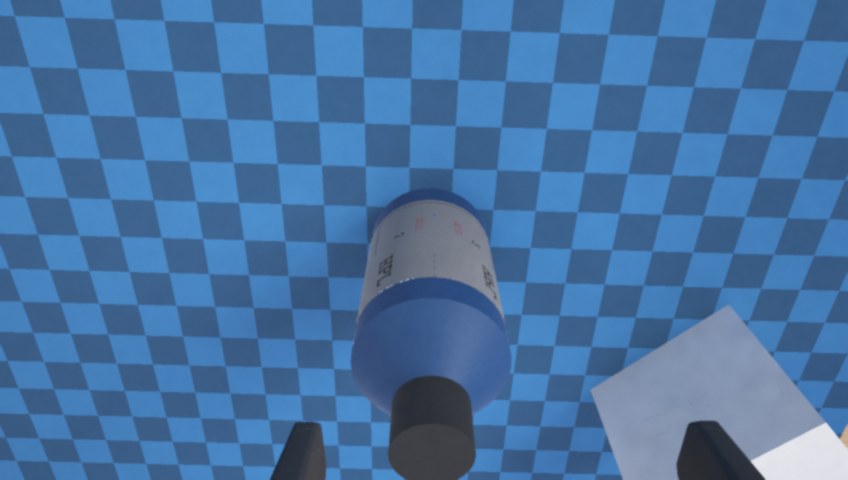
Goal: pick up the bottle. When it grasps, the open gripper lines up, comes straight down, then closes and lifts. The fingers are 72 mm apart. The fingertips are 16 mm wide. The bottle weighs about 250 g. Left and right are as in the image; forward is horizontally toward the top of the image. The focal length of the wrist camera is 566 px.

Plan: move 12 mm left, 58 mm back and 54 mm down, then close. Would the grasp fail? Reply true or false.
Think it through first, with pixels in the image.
Open fingertips: (329, 439) and (544, 439)
Their height above the table: 135 mm
Way in: clear.
The fingers overlap it by 9 mm from their tips.
Width at the pads: 27 mm
Once gripped, the pads press on it head-on.
Weight: about 250 g
Center of mass: (430, 303), 3 mm horizontally from the middle of where it's gripped
The pads can hold that.
Answer: false
